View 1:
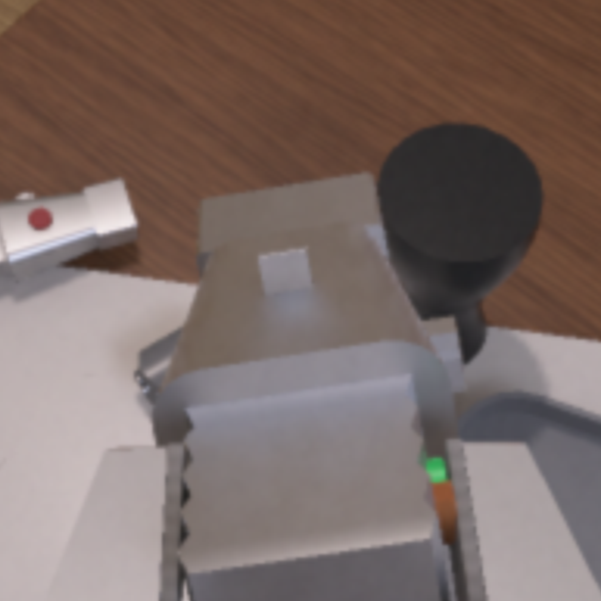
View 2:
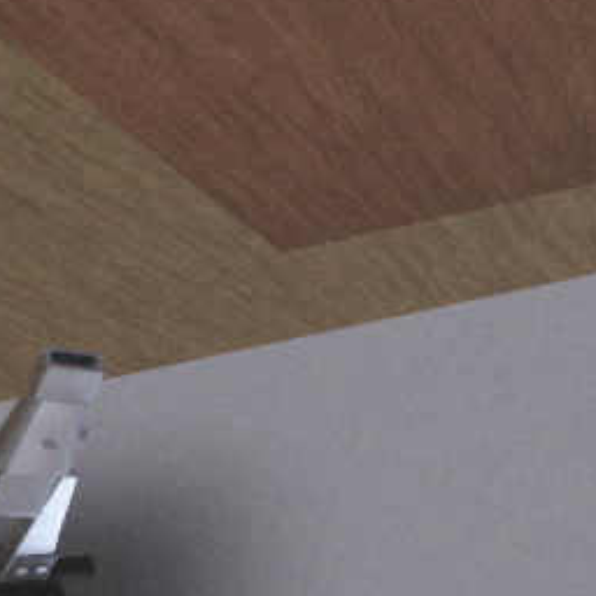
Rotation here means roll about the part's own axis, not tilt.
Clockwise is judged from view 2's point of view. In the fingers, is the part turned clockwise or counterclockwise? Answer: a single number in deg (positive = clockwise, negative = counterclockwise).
9.0
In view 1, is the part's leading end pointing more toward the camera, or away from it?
away
